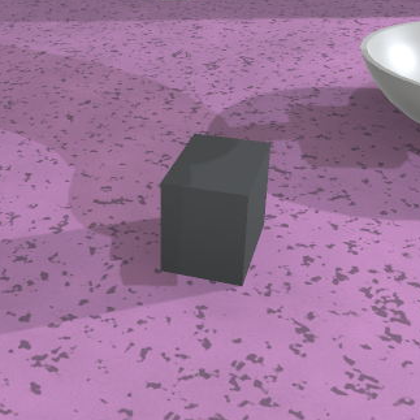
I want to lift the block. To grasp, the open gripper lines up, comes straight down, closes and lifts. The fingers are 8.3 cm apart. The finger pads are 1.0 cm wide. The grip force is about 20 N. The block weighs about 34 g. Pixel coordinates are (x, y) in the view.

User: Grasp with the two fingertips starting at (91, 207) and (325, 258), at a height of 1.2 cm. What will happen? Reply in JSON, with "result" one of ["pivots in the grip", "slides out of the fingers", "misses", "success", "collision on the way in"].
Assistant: {"result": "success"}
